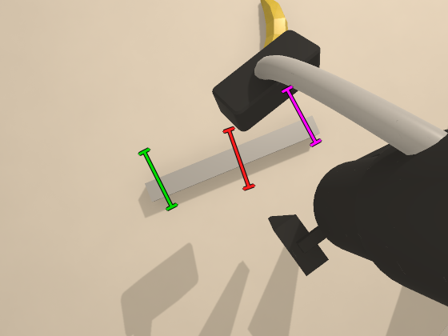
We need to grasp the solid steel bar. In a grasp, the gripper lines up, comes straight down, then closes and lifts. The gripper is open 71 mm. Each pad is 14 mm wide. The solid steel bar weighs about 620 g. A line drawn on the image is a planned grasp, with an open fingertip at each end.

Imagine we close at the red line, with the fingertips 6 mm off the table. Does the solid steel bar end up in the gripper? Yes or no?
Yes
